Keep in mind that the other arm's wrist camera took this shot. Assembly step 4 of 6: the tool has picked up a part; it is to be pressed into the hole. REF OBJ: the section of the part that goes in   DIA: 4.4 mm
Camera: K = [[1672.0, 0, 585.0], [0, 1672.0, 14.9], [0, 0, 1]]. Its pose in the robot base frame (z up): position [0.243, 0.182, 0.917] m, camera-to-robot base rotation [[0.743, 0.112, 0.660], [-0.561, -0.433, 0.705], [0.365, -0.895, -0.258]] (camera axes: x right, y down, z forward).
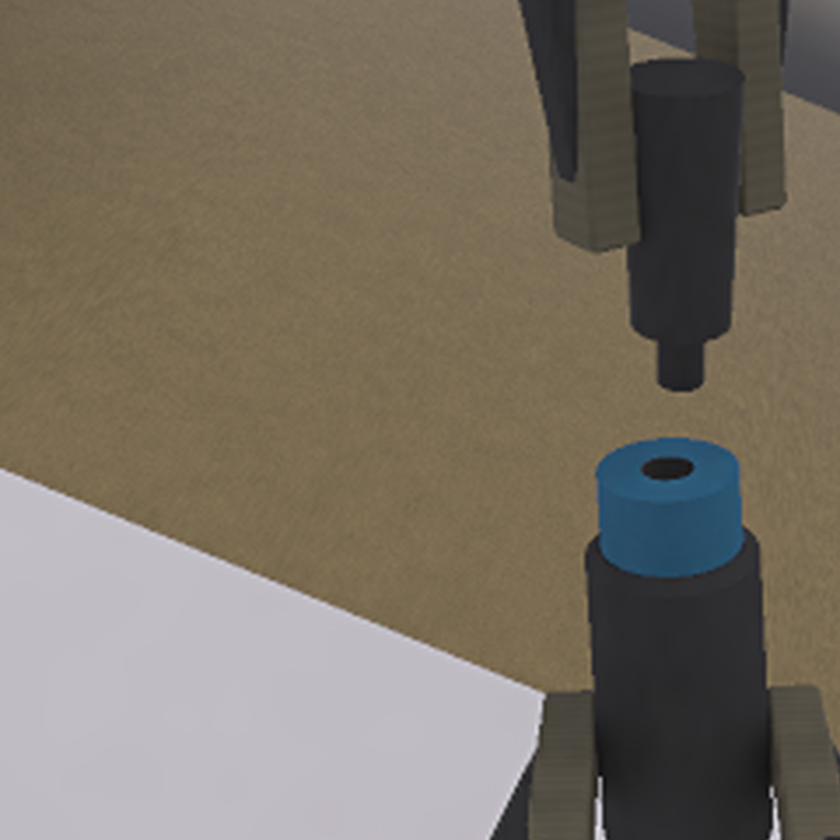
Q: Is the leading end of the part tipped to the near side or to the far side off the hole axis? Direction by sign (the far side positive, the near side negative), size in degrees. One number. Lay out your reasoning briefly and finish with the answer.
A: Leading end at (680, 381)
20 mm back along its center line: (681, 175)
If it were straight, that would be at (668, 168)
The difference has a component of 6.3 px to the near side
At about 3.07 px/mm, that's 6.3 / 3.07 = 2.1 mm
Its tail end leans asin(2.1 / 20) = 6° that way, so its leading end points to the far side
Answer: 6
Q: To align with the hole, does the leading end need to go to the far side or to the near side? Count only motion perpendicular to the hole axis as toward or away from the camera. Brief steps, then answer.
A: Leading end at (680, 381), hole at (667, 468)
Gap along the axis ≈ 6.6 mm
Pushed straight in, it lands at (684, 449)
Its miss has a component of 17.8 px to the far side
Scale that way ≈ 4.86 px/mm
Offset = 17.8 / 4.86 = 3.7 mm
Answer: near side
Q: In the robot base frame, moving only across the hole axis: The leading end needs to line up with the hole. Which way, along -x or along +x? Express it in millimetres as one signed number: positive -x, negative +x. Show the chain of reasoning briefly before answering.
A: Move right ≈ -1.6 mm, along [0.71, -0.56, 0.42]
Move to the far side ≈ -3.7 mm, along [0.65, 0.75, -0.08]
x: -1.6 × 0.71 + -3.7 × 0.65 = -3.5 mm
Answer: 3.5
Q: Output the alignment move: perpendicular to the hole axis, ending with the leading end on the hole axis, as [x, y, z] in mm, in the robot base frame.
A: [-3.5, -1.9, -0.4]
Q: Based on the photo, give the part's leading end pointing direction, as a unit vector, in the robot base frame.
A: [0.30, -0.23, -0.93]
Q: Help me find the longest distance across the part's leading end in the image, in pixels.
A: 49
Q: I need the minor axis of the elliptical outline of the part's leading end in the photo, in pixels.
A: 24
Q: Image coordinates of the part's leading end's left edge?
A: (656, 381)
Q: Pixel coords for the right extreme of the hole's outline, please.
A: (693, 467)
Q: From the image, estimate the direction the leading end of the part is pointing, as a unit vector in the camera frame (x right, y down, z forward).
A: [0.01, 0.96, 0.28]
